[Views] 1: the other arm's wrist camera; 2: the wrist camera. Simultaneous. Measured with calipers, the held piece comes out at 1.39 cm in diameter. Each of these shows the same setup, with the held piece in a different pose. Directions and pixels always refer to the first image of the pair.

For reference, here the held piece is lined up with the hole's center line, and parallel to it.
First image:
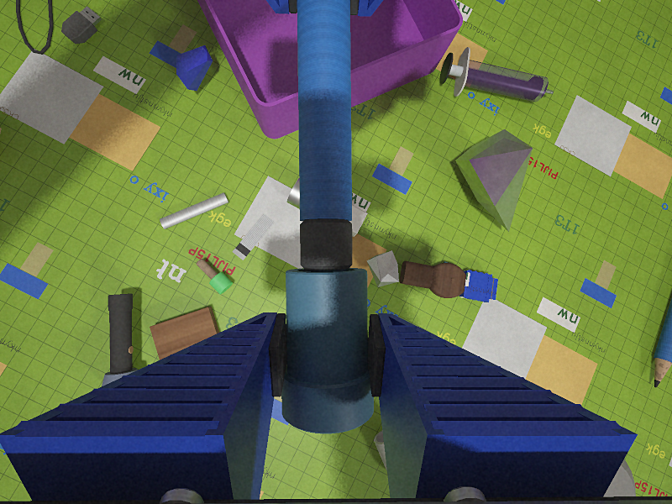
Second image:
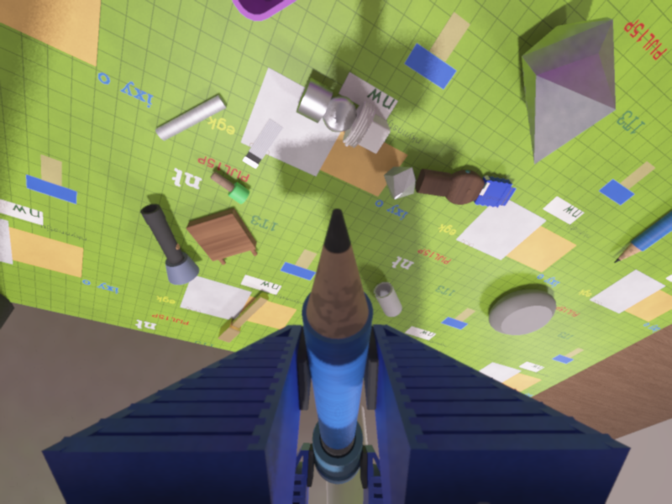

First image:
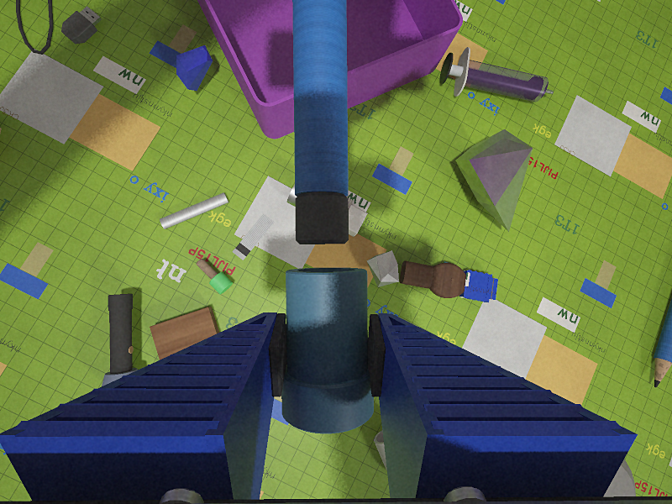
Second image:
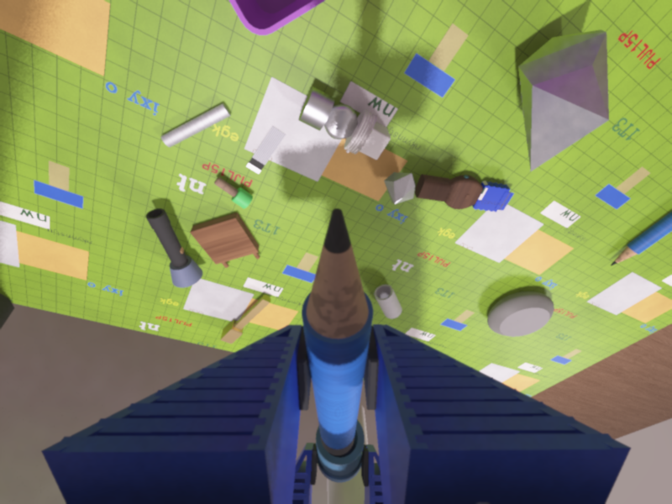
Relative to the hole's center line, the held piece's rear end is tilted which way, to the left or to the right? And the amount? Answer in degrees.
0°

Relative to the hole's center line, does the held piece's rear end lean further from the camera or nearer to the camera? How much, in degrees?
0°

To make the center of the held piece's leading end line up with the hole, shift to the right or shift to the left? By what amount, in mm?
Right, 1.1 mm

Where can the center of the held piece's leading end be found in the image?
[322, 244]

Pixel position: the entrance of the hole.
[326, 269]

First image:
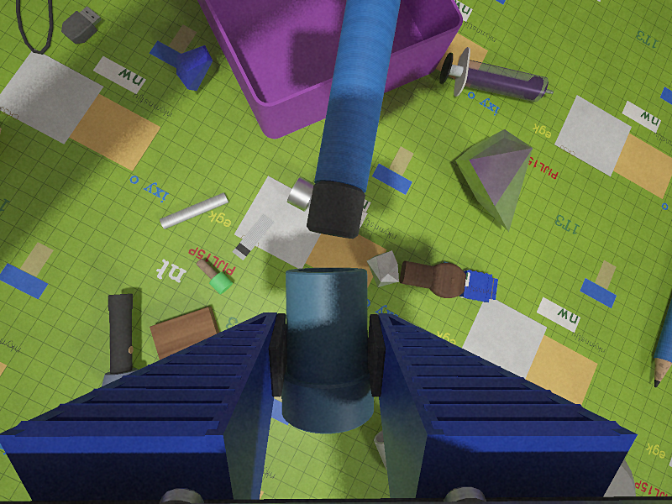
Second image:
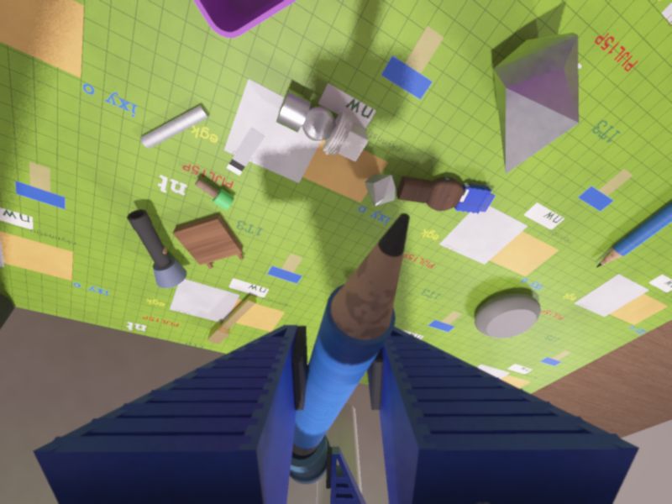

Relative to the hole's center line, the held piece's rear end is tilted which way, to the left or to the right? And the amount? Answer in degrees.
Right, 11°

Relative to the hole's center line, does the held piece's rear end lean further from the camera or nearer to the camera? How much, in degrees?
0°

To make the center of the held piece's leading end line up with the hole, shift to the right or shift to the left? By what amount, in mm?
Left, 1.4 mm

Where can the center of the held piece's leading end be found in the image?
[331, 234]

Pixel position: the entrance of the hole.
[326, 269]

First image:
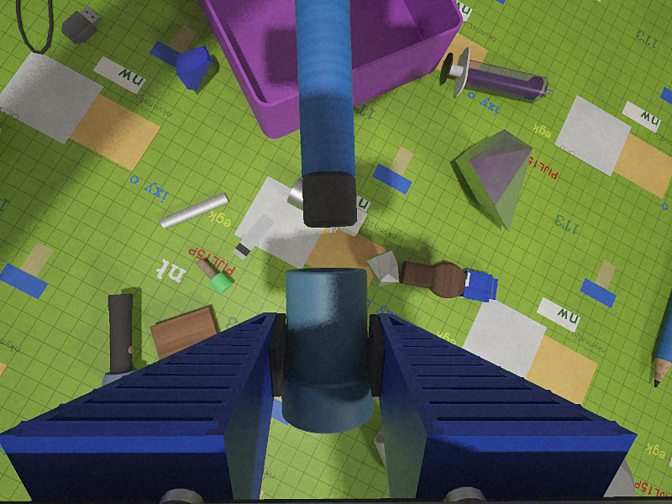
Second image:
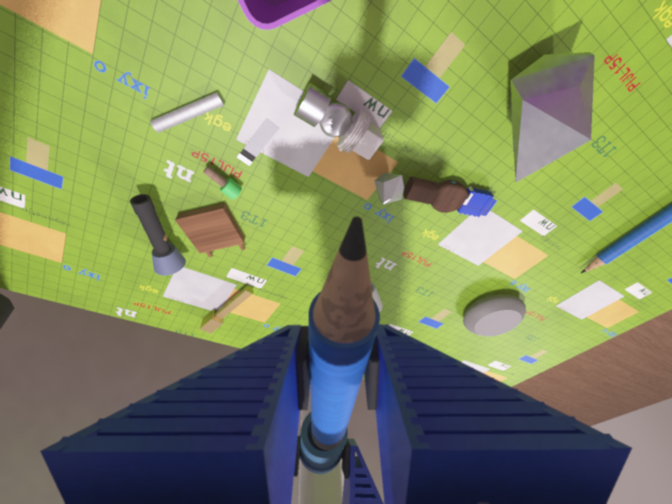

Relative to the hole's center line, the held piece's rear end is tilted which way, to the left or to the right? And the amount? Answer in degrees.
Left, 2°

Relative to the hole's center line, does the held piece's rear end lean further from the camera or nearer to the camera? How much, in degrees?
0°

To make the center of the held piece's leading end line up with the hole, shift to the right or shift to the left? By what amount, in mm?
Left, 1.2 mm

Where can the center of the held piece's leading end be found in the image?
[330, 226]

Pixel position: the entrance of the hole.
[326, 269]
